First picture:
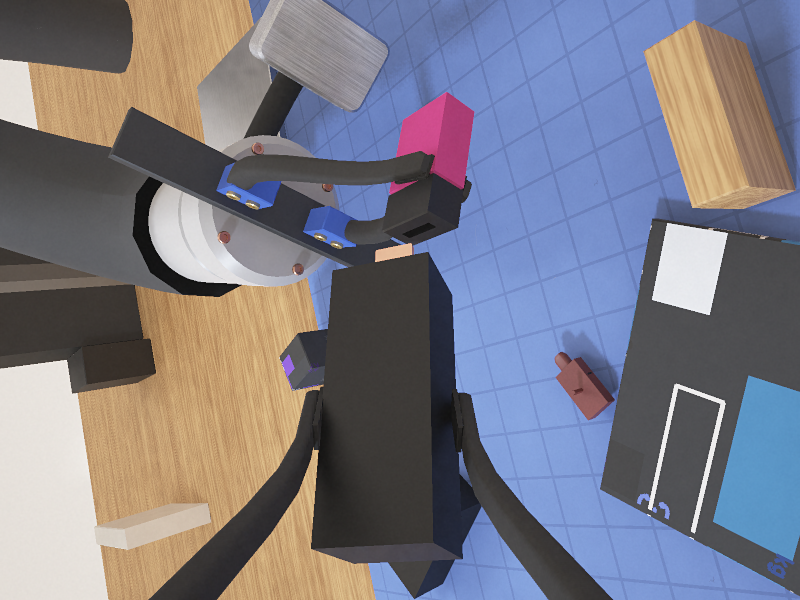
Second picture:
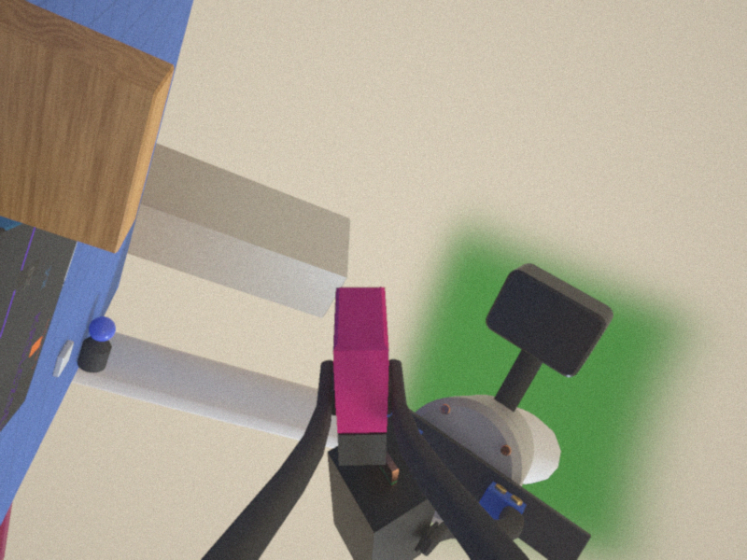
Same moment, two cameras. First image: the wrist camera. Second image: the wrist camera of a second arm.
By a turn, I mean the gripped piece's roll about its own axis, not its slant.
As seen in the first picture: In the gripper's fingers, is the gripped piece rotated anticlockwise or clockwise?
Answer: Anticlockwise
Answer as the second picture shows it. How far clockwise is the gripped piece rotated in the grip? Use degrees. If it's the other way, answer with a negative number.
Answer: 21
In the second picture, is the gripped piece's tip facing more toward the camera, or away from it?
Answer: Toward
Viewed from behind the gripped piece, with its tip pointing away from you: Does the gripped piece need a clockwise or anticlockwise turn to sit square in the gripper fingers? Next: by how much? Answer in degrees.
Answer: 21° clockwise
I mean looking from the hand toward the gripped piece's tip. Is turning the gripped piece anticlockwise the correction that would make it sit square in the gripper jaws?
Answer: No
